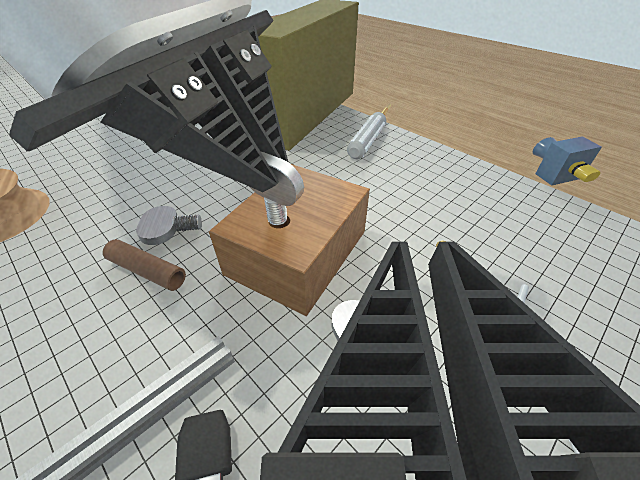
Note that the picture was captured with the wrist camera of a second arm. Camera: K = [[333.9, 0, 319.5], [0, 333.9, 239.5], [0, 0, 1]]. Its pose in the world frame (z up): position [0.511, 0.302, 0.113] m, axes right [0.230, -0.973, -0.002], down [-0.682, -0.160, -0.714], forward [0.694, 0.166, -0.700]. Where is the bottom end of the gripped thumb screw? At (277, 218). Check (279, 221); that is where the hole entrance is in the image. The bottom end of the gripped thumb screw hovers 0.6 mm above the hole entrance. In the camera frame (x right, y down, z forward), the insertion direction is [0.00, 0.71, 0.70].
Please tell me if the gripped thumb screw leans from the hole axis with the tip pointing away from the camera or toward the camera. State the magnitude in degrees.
away, 6°
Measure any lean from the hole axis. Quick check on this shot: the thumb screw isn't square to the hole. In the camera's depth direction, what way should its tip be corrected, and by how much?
Toward the camera, 6°
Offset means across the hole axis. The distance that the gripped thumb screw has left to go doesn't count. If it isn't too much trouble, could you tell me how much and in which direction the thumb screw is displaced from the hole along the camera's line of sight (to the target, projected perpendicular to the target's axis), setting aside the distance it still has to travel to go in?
1.2 mm away from the camera
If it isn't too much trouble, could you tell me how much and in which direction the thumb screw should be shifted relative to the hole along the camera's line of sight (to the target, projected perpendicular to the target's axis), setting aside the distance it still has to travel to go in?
1.2 mm toward the camera
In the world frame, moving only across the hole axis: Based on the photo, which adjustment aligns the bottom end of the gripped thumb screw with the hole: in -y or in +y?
-y
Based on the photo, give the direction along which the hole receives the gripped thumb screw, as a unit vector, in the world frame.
[0.00, 0.00, -1.00]
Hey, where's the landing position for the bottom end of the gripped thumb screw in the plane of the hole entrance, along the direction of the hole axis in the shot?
(277, 219)
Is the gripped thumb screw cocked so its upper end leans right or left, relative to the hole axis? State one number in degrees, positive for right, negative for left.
-1
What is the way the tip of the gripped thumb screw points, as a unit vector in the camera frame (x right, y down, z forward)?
[0.01, 0.64, 0.77]
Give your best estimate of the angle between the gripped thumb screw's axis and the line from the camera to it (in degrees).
44°
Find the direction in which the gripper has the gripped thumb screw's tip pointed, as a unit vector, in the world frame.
[0.10, 0.02, -0.99]
